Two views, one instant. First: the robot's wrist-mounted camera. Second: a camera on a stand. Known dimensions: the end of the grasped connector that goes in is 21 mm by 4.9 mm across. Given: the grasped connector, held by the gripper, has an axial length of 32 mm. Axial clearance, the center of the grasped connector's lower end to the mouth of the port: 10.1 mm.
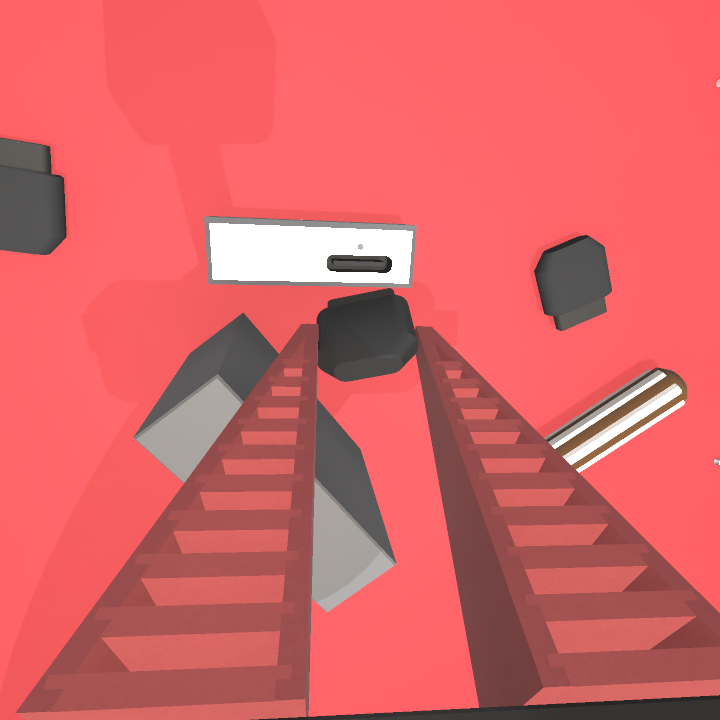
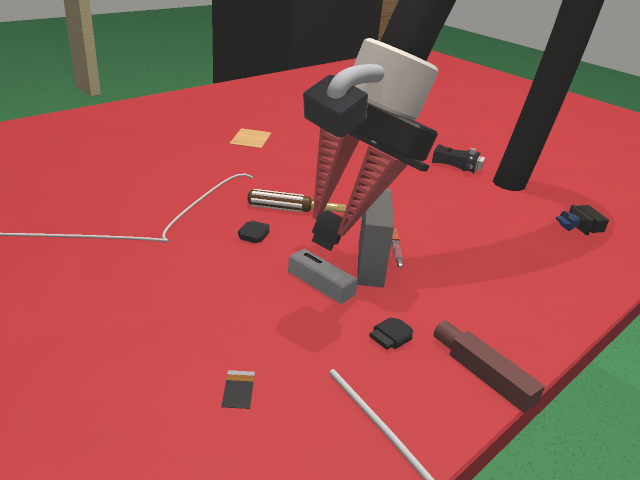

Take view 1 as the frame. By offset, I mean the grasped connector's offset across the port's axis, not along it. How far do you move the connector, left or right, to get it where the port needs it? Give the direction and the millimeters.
1 mm right

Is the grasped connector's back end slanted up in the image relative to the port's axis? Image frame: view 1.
No

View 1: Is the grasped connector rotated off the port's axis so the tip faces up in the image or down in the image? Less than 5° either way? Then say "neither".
Up

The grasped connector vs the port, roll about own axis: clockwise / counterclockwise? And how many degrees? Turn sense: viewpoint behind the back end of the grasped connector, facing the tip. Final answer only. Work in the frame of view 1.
Counterclockwise, 15.9°

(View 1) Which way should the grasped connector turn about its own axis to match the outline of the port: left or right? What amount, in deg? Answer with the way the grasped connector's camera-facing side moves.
Right, 15.9°

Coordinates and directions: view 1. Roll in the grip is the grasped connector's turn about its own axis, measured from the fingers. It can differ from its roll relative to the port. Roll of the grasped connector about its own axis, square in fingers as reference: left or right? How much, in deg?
Left, 14.9°

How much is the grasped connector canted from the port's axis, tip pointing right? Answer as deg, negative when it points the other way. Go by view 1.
5.3

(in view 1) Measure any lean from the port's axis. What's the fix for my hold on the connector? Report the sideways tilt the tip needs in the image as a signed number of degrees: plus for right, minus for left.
-5.3°

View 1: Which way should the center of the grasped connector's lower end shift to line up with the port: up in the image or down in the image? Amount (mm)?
Up, 10 mm

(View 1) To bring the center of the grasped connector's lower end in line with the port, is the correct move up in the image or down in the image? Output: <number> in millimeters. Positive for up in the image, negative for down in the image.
10
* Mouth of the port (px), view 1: [359, 263]
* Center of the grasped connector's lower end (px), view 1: [361, 300]
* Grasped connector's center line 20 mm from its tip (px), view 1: [365, 339]
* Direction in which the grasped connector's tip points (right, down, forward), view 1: [-0.05, -0.64, 0.76]
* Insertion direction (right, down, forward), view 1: [-0.16, -0.32, 0.94]
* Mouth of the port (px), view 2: [312, 258]
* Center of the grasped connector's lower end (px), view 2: [321, 245]
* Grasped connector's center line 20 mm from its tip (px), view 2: [329, 226]
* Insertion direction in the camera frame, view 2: [-0.08, 0.85, 0.52]
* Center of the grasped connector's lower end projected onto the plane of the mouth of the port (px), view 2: [320, 254]
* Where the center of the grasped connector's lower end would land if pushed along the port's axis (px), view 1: [356, 294]

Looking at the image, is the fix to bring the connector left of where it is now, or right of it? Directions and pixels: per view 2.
The fix is to bring it left.

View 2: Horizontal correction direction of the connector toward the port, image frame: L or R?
L
